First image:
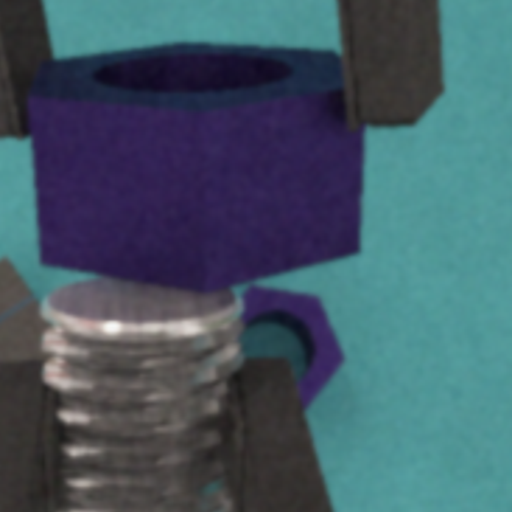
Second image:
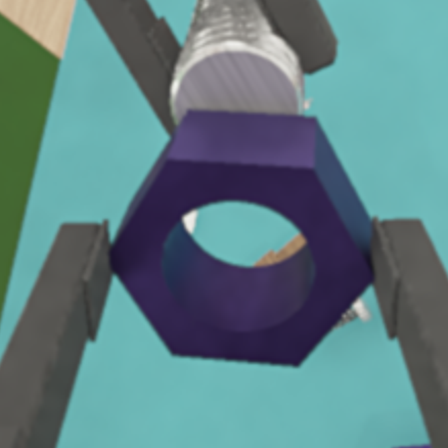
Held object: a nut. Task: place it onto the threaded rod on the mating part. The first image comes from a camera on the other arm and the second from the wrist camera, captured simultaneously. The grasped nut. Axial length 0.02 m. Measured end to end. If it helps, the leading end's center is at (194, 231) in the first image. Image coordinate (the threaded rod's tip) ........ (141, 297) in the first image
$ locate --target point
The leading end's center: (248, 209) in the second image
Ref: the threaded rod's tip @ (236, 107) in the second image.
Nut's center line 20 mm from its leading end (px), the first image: (192, 74)
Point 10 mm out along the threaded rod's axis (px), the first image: (140, 210)
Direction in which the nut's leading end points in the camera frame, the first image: [0.04, 0.92, 0.39]
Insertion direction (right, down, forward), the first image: [0.02, 0.96, 0.28]
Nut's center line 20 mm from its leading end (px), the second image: (237, 268)
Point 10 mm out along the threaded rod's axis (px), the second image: (232, 136)
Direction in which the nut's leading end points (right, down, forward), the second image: [0.14, -0.48, 0.86]
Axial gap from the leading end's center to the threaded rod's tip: 3.8 mm
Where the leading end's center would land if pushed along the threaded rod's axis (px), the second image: (249, 197)
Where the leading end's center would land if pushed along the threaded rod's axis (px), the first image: (194, 260)
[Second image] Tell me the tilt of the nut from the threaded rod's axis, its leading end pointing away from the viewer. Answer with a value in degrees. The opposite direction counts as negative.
6
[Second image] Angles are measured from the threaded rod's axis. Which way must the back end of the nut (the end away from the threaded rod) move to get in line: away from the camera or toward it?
Away from the camera
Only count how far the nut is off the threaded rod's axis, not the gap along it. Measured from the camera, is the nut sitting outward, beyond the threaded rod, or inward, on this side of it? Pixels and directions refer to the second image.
Outward
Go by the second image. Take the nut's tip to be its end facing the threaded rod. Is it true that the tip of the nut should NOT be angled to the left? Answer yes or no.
no
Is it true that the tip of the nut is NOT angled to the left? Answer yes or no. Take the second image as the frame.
yes
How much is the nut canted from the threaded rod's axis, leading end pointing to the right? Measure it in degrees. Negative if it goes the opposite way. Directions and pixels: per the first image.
1
